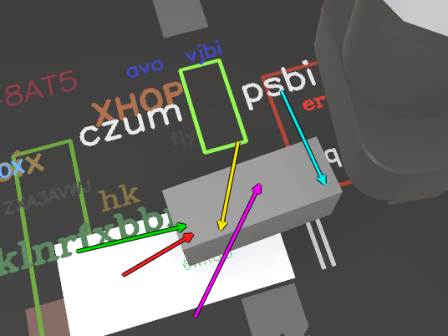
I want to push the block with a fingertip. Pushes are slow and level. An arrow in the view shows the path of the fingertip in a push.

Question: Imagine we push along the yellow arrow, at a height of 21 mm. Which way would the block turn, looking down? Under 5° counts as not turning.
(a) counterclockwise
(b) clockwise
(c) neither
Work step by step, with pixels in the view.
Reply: The push goes from [238, 142] to [221, 228].
In the view, it goes mostly down.
The center of mass is at [251, 203].
The push's line passes left of the center of mass.
Pushing down, left of the center of mass, turns it counterclockwise.
Answer: a
